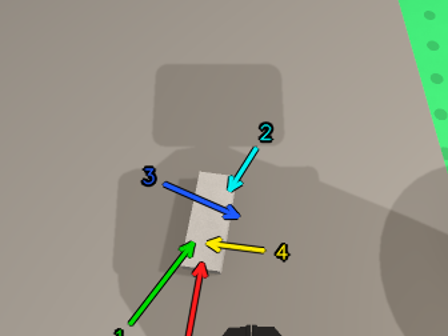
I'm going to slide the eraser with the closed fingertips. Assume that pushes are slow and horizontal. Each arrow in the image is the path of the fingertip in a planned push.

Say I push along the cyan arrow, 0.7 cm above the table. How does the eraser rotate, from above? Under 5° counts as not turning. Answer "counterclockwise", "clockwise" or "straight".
straight

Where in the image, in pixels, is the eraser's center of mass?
(210, 221)

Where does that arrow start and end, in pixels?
From (255, 148) to (230, 189)
